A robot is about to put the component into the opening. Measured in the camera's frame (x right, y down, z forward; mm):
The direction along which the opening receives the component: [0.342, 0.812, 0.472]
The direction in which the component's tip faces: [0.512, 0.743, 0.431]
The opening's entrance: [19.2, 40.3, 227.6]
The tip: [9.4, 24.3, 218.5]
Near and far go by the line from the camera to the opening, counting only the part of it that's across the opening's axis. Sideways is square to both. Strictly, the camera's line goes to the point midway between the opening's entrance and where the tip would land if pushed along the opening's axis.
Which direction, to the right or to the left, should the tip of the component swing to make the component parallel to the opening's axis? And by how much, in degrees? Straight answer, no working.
11° left
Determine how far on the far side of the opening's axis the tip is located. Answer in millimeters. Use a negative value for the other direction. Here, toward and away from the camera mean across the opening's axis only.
1
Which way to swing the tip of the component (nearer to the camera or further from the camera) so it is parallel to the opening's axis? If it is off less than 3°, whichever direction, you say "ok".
ok
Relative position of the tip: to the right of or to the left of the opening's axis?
Left
